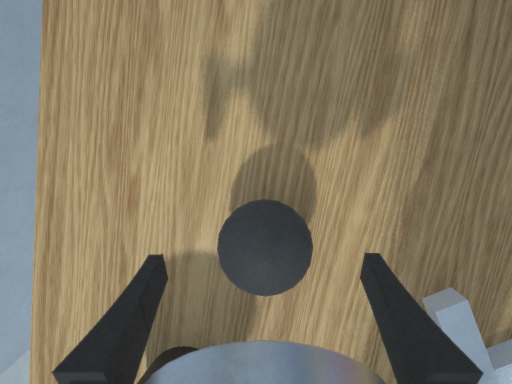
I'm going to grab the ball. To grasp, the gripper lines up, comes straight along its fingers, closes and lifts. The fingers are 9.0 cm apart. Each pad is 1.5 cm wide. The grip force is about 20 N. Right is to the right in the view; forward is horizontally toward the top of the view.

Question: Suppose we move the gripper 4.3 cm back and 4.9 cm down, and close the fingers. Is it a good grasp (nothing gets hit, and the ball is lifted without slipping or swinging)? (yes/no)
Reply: no
